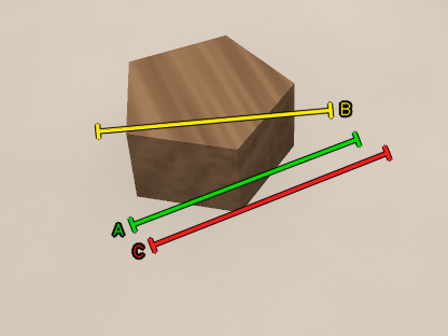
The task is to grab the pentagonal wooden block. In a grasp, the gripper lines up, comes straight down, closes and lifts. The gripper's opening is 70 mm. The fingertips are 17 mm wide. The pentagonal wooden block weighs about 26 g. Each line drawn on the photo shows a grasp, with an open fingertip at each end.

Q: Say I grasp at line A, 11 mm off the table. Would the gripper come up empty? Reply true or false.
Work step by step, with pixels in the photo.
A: Open fingertips: (132, 224) and (356, 139)
Way in: clear.
The fingers overlap it by 14 mm from their tips.
They meet a corner or a slope.
That's too steep for friction to hold.
Answer: true
